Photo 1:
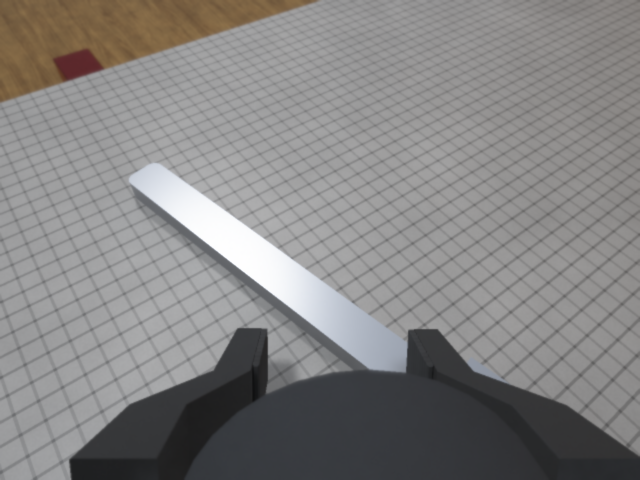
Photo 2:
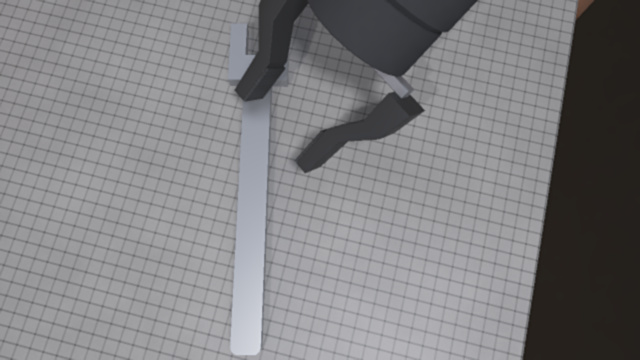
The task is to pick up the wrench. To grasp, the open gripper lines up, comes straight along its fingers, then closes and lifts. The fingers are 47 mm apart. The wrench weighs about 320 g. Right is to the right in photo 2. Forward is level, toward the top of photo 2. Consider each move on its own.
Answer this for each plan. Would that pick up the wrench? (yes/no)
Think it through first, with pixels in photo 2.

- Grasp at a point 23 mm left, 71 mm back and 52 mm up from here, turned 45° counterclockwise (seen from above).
Open fingertips: (169, 232) and (267, 240)
Their height above the table: 69 mm
Way in: clear.
Between the pads: nothing. They close 68 mm to the side of it.
Answer: no

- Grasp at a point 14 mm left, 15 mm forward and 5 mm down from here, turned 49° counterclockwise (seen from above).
Open fingertips: (217, 107) and (293, 109)
Their height above the table: 13 mm
Way in: clear.
The fingers overlap it by 7 mm from their tips.
Width at the pads: 16 mm
Once gripped, the pads press on it head-on.
Weight: about 320 g
Center of mass: (254, 164)
The pads can hold that.
Answer: yes

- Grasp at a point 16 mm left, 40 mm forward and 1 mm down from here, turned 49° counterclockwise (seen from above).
Open fingertips: (215, 66) and (290, 68)
Their height above the table: 17 mm
Way in: clear.
The fingers overlap it by 1 mm from their tips.
They meet a corner or a slope.
That's too steep for friction to hold.
Answer: no
